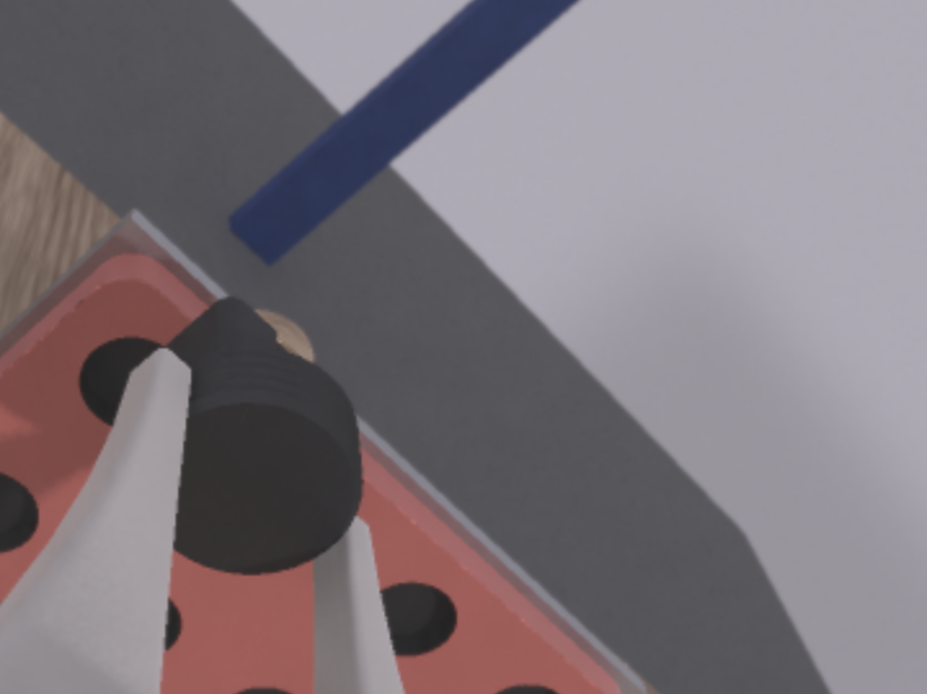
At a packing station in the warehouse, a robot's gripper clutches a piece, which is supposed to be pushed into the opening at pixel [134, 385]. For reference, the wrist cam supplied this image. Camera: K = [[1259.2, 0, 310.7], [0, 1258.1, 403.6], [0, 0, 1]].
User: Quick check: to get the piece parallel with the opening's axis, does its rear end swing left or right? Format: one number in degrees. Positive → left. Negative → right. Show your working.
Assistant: Tip at [255, 359]
30 mm back along its center line: [251, 465]
If it were straight, that would be at [251, 465]
The difference has a component of 0.0 px right
At about 7.24 px/mm, that's 0.0 / 7.24 = 0.0 mm
Its rear end leans asin(0.0 / 30) = 0° that way
Final answer: 0
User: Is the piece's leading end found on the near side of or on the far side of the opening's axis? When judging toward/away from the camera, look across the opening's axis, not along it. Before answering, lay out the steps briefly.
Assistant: Tip at [255, 359], opening at [134, 385]
Gap along the axis ≈ 18.4 mm
Pushed straight in, it lands at [257, 307]
Its miss has a component of 93.7 px to the near side
Scale that way ≈ 5.03 px/mm
Offset = 93.7 / 5.03 = 18.6 mm
Final answer: Near side
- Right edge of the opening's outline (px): [189, 392]
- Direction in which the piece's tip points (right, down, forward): [-0.02, -0.52, 0.85]
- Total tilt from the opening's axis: 0°
